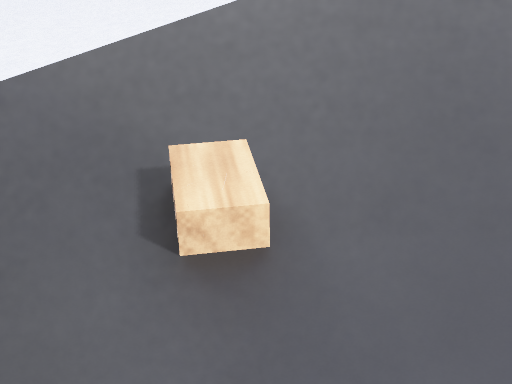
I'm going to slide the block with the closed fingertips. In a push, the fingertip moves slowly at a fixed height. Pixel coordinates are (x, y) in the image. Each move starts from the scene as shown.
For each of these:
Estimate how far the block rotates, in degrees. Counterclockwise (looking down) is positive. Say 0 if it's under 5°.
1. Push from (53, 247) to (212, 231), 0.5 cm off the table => 33
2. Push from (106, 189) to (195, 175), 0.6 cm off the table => -30
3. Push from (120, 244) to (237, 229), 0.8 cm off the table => 43
